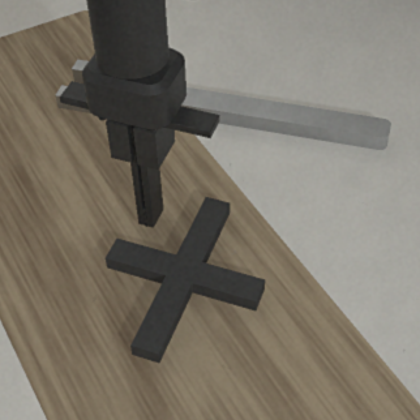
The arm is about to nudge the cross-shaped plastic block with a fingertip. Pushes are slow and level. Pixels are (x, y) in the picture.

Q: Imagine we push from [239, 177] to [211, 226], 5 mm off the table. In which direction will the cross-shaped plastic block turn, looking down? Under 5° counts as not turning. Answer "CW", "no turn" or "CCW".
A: no turn

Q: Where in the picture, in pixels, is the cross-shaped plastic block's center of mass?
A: [184, 273]

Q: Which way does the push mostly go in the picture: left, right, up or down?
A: down
